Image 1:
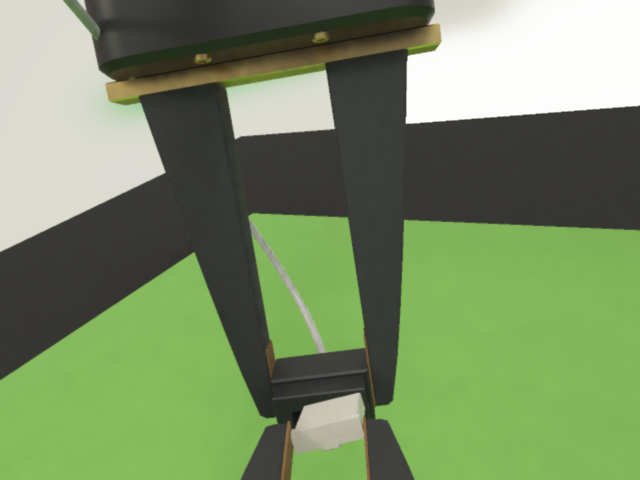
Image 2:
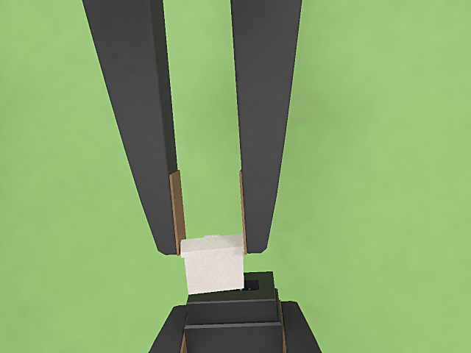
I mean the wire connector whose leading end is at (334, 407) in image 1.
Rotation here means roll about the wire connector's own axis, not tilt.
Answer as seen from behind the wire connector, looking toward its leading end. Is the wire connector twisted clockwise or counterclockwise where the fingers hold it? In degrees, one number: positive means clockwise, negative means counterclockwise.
-13
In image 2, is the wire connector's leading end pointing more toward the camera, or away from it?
away
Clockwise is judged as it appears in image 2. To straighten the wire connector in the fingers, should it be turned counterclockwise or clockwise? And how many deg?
13 deg clockwise
